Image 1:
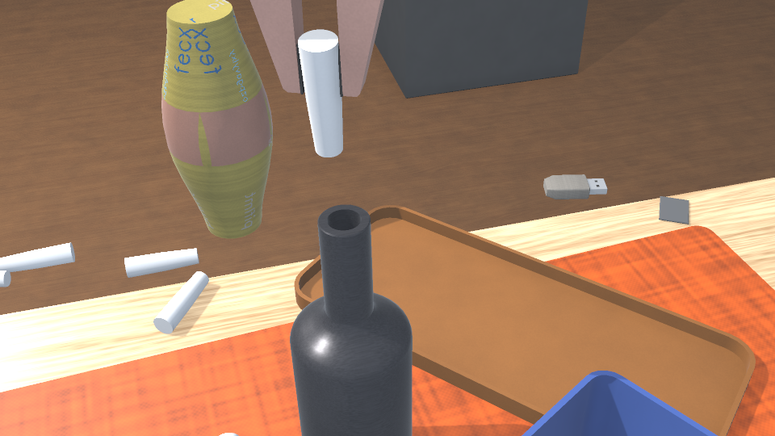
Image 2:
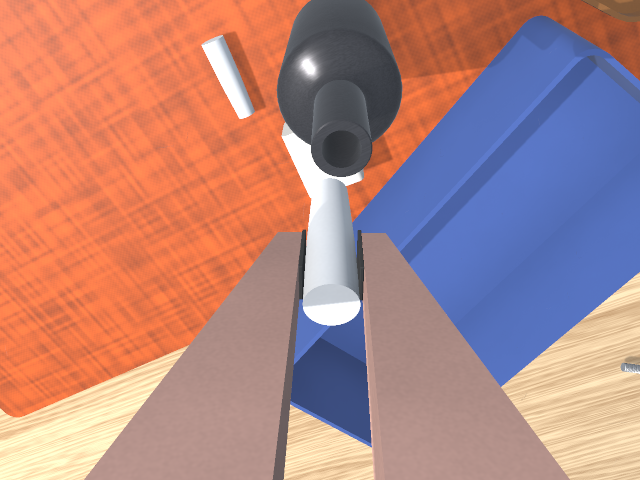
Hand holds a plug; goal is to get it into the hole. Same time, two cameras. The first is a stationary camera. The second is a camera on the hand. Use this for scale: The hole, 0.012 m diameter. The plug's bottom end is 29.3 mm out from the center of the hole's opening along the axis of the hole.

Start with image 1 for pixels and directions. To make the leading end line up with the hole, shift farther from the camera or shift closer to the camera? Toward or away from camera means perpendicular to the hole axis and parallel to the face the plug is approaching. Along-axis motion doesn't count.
Closer
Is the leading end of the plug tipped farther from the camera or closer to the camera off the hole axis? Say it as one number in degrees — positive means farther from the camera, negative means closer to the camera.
8
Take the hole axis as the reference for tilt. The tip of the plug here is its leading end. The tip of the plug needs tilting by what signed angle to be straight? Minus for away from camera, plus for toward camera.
+8°
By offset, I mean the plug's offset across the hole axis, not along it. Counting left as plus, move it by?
-3 mm
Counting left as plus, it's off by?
3 mm
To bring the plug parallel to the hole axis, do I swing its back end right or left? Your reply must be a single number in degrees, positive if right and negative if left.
1
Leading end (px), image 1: (329, 148)
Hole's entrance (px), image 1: (344, 219)
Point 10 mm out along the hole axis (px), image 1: (342, 196)
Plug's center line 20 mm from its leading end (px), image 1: (324, 99)
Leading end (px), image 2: (329, 193)
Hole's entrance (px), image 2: (341, 149)
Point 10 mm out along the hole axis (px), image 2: (342, 162)
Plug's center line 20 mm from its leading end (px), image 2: (330, 241)
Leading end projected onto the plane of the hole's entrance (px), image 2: (330, 150)
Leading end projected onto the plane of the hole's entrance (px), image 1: (334, 219)
